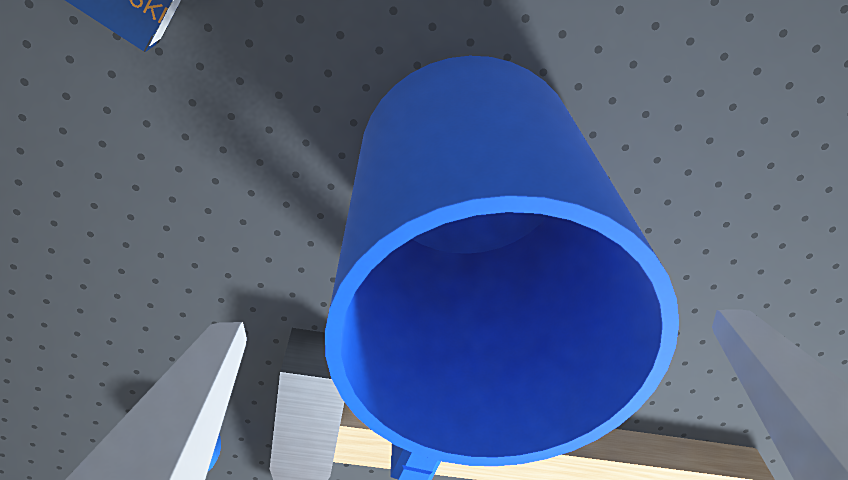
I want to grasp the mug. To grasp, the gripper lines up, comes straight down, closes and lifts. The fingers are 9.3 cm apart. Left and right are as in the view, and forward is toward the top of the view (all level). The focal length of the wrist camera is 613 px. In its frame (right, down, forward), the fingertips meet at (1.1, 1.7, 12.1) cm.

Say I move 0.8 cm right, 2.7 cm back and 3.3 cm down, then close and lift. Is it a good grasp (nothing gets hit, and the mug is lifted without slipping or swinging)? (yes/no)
yes

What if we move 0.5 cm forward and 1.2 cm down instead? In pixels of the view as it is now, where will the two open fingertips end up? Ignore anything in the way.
(255, 277) and (697, 265)

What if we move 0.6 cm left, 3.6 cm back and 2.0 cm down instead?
(259, 386) and (622, 377)
